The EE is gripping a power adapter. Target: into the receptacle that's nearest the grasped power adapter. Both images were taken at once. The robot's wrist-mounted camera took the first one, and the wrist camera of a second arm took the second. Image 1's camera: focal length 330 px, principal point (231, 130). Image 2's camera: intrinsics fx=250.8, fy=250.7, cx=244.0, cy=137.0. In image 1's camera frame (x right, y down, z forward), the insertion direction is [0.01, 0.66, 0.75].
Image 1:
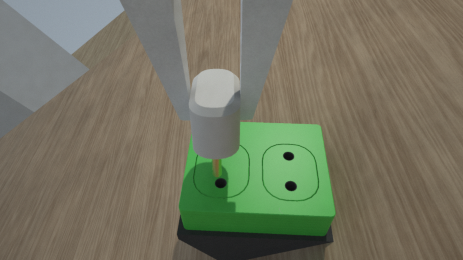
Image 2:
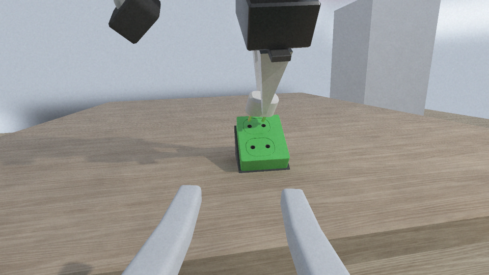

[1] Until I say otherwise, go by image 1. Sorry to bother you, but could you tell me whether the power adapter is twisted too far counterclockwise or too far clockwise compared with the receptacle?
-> Counterclockwise
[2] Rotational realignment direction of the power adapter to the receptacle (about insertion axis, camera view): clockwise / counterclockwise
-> clockwise
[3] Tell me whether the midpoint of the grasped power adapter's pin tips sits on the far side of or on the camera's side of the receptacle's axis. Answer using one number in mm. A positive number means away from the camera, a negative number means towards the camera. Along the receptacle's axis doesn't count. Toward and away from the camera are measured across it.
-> -0.7
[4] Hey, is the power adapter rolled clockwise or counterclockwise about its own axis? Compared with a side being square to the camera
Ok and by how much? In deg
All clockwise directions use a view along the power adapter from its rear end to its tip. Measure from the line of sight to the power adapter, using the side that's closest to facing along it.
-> 3.0° clockwise
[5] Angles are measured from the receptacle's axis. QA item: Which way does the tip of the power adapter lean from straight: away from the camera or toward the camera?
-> The tip leans 9.8° toward the camera.
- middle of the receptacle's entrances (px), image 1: (222, 167)
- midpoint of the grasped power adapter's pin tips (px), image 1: (217, 161)
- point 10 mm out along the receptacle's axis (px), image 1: (221, 156)
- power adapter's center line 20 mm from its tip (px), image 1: (216, 130)
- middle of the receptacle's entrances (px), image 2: (256, 125)
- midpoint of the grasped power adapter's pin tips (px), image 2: (256, 121)
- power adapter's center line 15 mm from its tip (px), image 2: (258, 113)
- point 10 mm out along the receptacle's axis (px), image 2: (257, 120)
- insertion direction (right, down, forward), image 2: [-0.03, 0.64, 0.77]
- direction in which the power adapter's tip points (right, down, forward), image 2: [-0.20, 0.64, 0.74]
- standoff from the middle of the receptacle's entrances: 7.2 mm
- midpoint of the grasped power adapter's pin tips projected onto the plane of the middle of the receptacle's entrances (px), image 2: (255, 124)
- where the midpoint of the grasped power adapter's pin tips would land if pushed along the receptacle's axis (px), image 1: (218, 169)
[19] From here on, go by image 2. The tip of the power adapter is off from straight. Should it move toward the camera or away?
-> away
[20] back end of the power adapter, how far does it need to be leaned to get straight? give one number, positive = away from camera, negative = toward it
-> -1.9°
